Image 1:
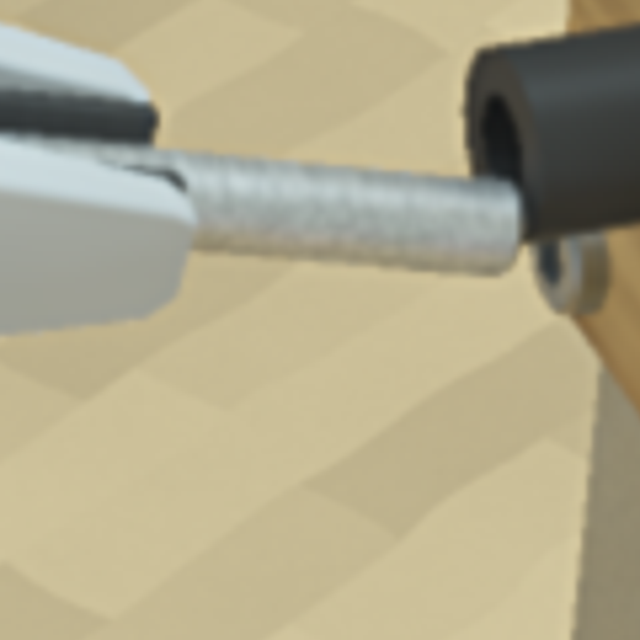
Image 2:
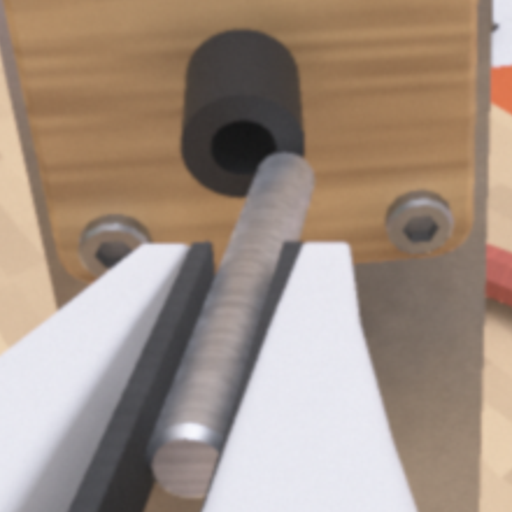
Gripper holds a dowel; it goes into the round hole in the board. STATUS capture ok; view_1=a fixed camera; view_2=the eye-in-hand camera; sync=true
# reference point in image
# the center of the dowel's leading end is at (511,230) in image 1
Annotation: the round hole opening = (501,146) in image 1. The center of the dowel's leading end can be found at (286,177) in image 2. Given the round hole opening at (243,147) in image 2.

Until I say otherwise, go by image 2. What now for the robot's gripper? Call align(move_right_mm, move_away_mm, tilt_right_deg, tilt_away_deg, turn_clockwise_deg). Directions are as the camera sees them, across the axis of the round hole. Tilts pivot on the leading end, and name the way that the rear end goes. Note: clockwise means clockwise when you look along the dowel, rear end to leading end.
align(-3.3, -2.5, 9, 10, 0)
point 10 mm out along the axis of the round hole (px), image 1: (305,177)
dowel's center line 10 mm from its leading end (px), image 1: (310,212)
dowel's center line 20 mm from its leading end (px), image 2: (245,298)
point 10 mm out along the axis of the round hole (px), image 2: (244,221)
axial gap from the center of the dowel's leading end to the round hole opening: 0.6 mm
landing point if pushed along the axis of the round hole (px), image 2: (286,173)
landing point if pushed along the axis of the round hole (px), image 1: (522,228)
